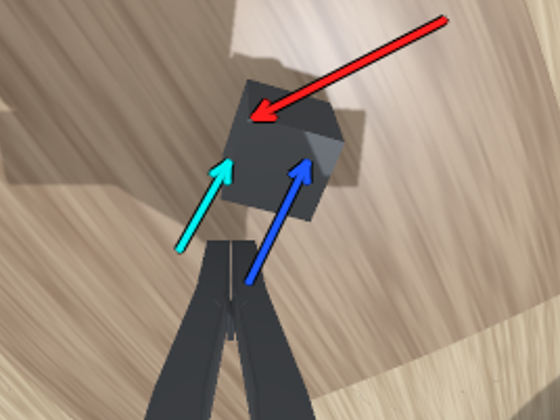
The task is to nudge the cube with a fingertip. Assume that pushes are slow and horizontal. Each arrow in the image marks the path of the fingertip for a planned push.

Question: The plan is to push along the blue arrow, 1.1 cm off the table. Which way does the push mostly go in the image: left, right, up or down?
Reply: up

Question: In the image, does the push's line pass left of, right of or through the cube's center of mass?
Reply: Right of it

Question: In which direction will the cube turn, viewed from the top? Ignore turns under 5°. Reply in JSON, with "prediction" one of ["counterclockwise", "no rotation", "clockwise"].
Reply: {"prediction": "counterclockwise"}
